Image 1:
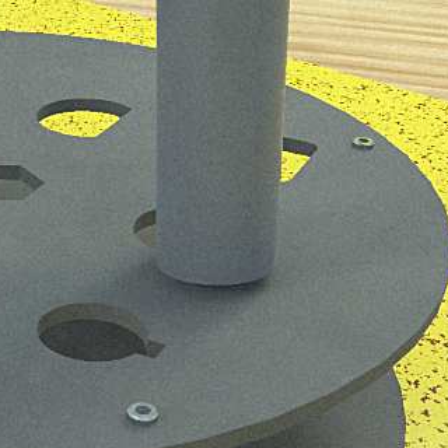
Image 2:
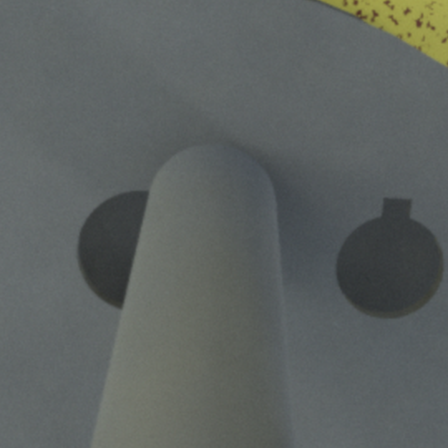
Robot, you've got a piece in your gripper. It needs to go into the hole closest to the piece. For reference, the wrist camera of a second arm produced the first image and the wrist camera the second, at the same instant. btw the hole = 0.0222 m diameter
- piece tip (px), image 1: (215, 260)
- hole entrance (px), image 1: (189, 230)
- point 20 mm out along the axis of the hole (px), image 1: (201, 135)
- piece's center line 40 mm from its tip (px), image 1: (221, 43)
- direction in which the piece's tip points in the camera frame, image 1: [0.08, 0.89, 0.45]
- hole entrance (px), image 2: (140, 252)
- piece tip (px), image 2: (212, 204)
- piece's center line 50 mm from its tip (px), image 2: (202, 339)
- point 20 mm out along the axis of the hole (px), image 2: (135, 288)
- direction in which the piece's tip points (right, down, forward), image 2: [0.05, -0.36, 0.93]
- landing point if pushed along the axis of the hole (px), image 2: (211, 202)
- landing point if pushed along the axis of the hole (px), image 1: (214, 268)
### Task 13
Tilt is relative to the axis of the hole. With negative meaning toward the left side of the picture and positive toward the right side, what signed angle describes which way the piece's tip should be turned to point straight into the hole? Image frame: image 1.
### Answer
-6°
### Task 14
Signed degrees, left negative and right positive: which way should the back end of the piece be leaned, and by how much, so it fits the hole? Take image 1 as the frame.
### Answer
+6°
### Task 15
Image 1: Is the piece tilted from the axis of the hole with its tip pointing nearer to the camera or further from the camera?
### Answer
nearer
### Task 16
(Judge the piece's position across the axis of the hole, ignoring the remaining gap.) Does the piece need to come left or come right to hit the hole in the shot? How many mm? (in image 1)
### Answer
Left, 5.5 mm
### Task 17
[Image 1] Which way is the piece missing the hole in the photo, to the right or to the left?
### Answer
It's missing it to the right.
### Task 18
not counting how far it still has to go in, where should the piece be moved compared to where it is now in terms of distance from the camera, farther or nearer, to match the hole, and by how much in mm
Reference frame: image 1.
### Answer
farther, 14.2 mm
